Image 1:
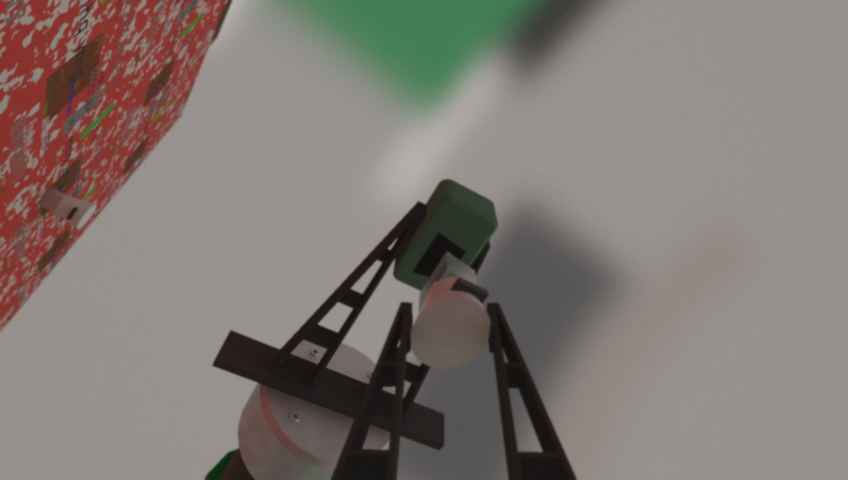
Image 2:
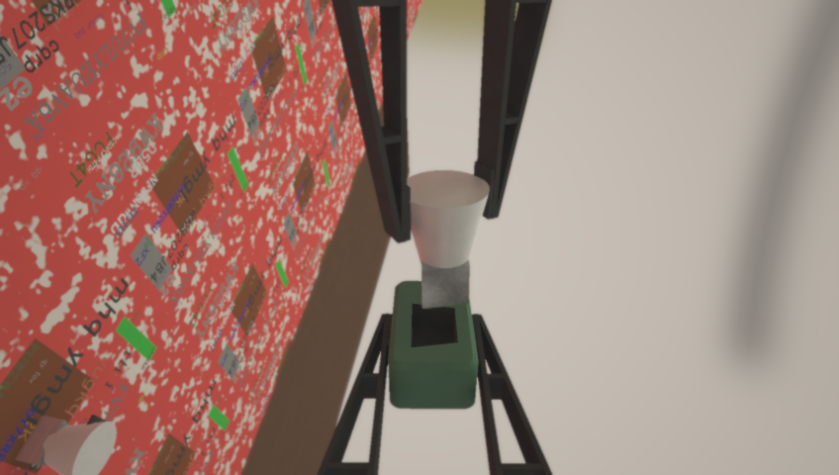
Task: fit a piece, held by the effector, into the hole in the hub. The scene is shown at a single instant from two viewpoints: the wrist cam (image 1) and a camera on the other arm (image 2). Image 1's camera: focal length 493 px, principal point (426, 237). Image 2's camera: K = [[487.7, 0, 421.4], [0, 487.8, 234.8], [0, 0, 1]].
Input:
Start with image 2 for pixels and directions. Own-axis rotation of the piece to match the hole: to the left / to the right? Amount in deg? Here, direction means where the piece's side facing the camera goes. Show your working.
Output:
Across its tip, its midline runs from (423, 290) to (465, 289)
Matched to the hole, that would run from (423, 289) to (465, 289)
So it's rolled about 1° to the right
=> Left, 1°

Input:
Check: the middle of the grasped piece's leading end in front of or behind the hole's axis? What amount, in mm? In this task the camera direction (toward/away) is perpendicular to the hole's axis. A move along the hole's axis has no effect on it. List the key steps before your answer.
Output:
Image 2: tip at (444, 289), hole at (433, 324)
Image 1: tip at (448, 278), hole at (440, 259)
Let g be the gap along the axis, d the offset away from image 2's camera, and s the offset to the right in image 2
s ≈ 2.8 mm
In image 2 it looks 10.1 mm out along the axis: 0.79 g + 0.62 d - 0.01 s = 10.1
In image 1 it looks 6.9 mm out along the axis: 0.56 g - 0.7 d + 0.44 s = 6.9
Solving: g = 11.8 mm, d = 1.3 mm
=> Behind, 1.3 mm
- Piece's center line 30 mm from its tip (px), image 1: (449, 330)
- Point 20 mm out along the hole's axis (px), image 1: (440, 291)
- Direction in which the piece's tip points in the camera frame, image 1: [0.02, -0.48, 0.88]
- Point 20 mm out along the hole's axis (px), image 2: (435, 267)
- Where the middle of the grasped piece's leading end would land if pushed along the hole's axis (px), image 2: (443, 321)
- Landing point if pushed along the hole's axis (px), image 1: (447, 260)
